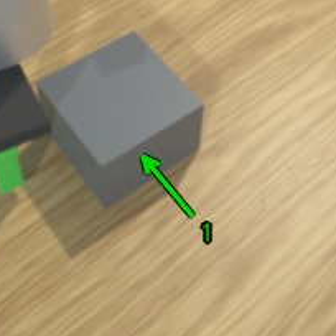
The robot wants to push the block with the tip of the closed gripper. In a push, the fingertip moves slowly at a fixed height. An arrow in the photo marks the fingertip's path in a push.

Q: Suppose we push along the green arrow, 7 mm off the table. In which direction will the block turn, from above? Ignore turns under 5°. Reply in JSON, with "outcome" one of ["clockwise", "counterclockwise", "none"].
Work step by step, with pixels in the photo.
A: The push goes from [191, 214] to [144, 157].
In the photo, it goes mostly up.
The center of mass is at [120, 116]. Projected to the push's height, it's at [120, 130].
The push's line passes through the center of mass.
Pushing up, through the center of mass, slides it with almost no turn.
Answer: {"outcome": "none"}
